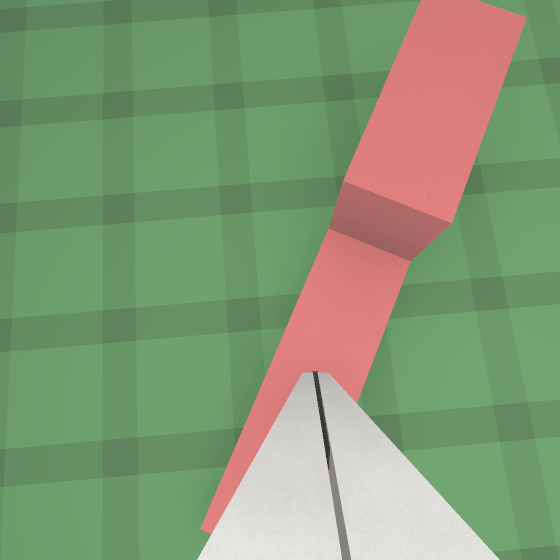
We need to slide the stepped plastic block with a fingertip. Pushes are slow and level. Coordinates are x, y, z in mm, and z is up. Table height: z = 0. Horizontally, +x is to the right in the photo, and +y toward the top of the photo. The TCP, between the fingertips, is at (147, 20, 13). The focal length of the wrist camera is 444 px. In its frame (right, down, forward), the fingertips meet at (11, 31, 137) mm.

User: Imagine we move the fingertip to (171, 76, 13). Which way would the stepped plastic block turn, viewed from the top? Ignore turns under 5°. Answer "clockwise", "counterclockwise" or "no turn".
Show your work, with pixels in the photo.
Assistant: The push goes from (314, 379) to (383, 209).
In the photo, it goes mostly up.
The center of mass is at (390, 197). Projected to the push's height, it's at (386, 204).
The push's line passes through the center of mass.
Pushing up, through the center of mass, slides it with almost no turn.
Answer: no turn

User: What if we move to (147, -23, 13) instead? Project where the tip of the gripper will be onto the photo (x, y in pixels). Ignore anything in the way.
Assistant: (317, 534)

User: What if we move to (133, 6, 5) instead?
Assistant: (267, 424)
